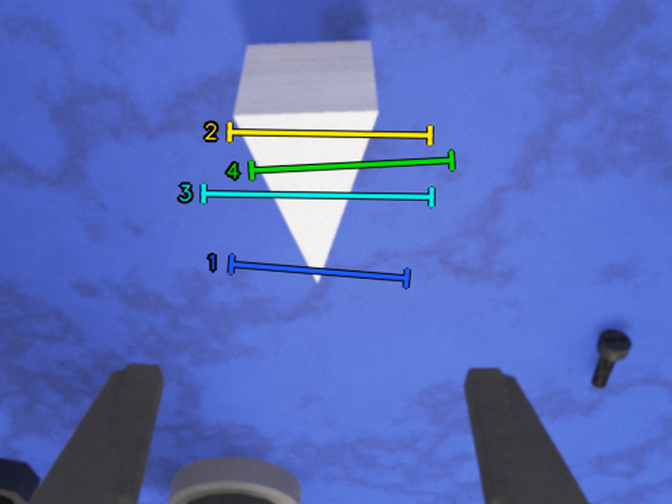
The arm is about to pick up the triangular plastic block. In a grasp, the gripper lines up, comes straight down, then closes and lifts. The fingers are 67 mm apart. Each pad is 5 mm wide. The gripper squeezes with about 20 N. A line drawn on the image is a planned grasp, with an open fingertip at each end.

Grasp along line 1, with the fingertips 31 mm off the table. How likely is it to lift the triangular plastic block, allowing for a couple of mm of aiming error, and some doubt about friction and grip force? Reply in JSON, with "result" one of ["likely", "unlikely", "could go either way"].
{"result": "unlikely"}
